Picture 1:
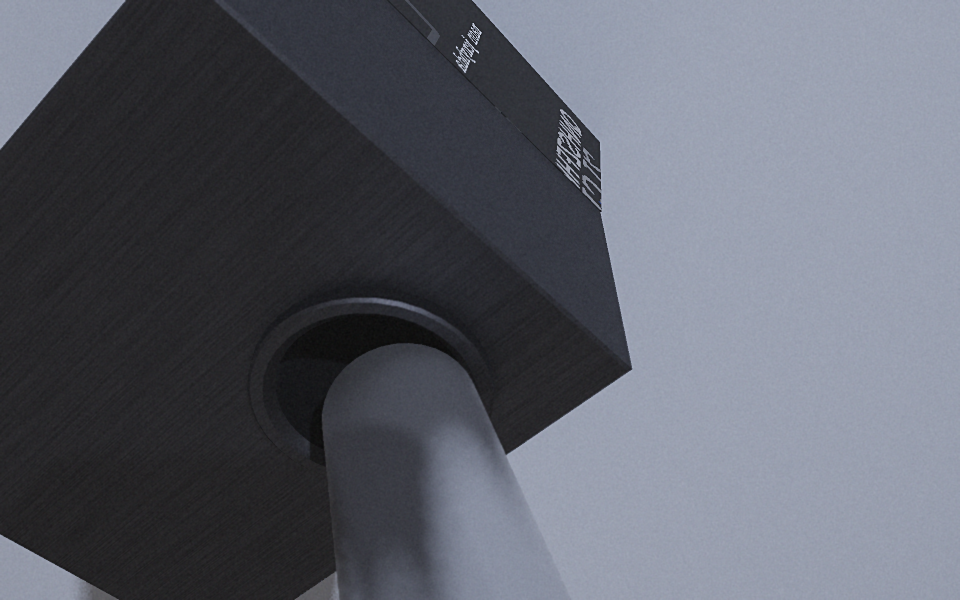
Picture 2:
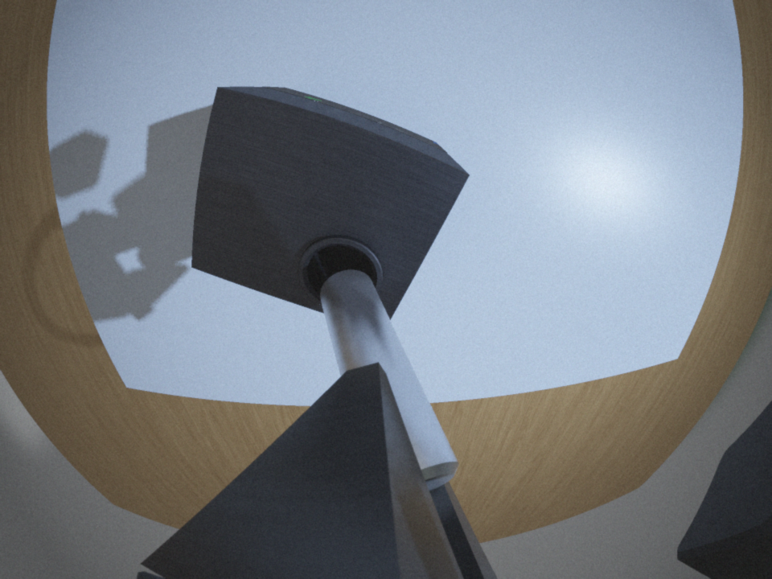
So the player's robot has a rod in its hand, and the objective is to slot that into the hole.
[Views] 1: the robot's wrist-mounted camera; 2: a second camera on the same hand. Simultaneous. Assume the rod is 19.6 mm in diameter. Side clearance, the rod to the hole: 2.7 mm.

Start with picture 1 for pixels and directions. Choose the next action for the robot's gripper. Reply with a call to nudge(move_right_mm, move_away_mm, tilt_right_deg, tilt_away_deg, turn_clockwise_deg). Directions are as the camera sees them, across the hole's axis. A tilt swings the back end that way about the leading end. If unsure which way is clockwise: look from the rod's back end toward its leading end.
nudge(-3.8, 1.4, -9, 16, 0)
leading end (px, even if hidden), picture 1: (399, 409)
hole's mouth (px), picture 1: (370, 400)
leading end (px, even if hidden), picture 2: (345, 289)
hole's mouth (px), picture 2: (339, 277)
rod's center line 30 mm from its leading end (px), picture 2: (368, 350)
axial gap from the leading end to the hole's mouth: 2.6 mm
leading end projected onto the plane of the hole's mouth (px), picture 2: (346, 284)
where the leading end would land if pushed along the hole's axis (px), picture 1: (401, 395)
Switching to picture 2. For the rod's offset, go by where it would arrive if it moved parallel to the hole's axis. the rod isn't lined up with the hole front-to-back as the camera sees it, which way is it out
back, away from the camera
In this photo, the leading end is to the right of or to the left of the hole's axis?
right
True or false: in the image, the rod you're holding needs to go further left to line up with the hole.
True
